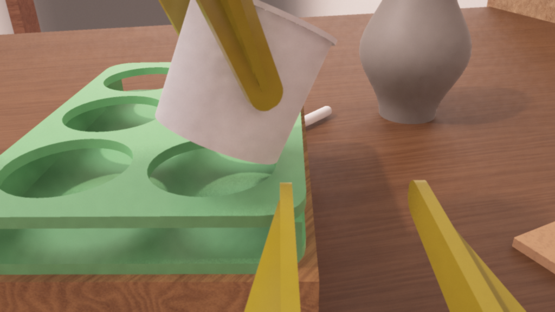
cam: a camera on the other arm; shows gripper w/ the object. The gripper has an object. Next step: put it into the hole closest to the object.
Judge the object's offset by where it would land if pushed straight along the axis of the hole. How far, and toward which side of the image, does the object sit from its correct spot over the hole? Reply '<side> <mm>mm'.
right 3.3mm
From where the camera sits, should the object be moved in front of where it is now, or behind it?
behind
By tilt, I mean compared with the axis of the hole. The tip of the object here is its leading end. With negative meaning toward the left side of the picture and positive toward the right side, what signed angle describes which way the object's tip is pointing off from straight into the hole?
-25°
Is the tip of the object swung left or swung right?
It's swung left.
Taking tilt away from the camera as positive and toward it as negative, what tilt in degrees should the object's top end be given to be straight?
-11°
